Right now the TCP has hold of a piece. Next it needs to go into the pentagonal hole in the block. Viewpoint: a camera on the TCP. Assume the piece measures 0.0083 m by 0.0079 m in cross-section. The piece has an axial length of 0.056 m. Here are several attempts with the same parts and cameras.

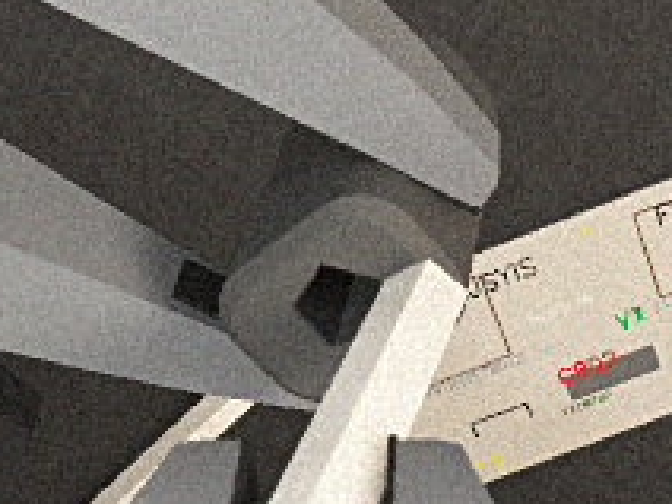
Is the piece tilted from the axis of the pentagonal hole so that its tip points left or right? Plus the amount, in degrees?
7° right
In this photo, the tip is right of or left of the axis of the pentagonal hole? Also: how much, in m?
0.0079 m right
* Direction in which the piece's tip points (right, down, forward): [0.23, -0.57, 0.79]

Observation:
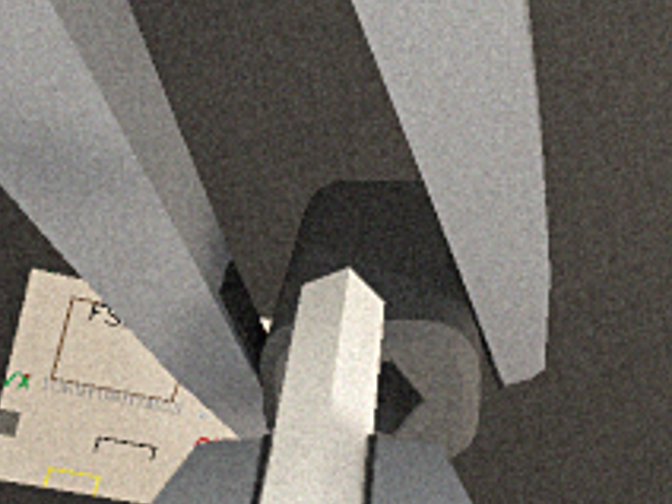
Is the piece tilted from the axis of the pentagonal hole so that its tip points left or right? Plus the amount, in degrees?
2° left
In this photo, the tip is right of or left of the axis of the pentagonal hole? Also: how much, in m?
0.0055 m left
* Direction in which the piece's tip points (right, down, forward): [0.02, -0.54, 0.84]
